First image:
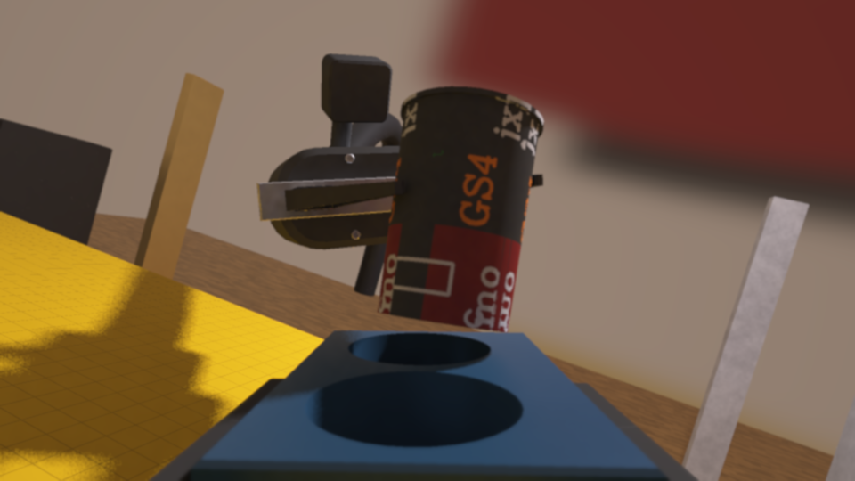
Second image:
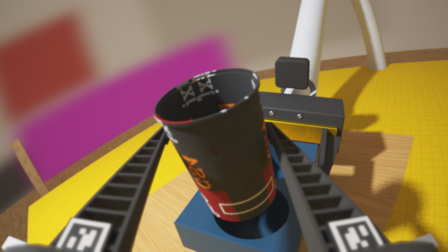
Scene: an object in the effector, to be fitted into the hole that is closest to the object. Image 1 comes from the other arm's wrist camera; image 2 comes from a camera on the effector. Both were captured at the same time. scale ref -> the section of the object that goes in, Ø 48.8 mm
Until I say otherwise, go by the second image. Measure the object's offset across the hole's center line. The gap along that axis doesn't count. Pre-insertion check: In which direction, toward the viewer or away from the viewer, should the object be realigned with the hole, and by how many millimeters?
Toward the viewer, 6.4 mm

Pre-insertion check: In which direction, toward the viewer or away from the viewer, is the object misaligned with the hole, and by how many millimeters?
Away from the viewer, 6.4 mm

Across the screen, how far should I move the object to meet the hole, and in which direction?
6.4 mm to the right

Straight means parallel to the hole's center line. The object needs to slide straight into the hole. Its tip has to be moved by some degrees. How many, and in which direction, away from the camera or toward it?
5 degrees, toward the camera.

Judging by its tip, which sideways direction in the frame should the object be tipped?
Left

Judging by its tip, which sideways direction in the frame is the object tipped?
Right
